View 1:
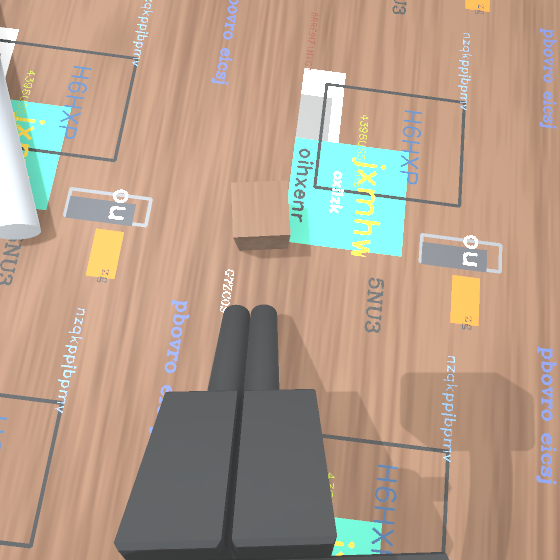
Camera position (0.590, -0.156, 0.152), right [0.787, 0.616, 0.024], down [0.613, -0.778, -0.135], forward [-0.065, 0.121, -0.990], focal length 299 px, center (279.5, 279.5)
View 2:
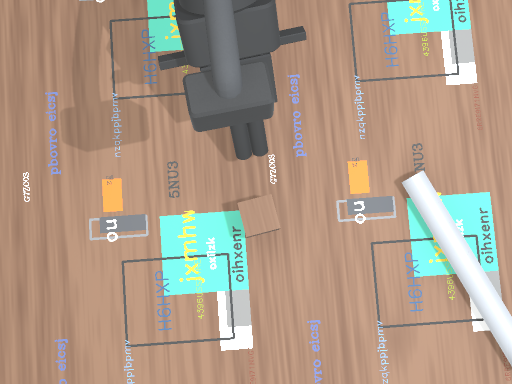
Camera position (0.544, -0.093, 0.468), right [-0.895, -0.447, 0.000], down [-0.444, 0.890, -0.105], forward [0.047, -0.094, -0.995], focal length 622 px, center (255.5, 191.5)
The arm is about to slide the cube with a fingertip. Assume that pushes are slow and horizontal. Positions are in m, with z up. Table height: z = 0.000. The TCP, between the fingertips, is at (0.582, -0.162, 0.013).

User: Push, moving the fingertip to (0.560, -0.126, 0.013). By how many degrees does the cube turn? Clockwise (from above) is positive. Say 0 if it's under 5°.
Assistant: 0

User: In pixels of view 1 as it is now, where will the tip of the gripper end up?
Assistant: (261, 233)

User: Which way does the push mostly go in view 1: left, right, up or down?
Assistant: up
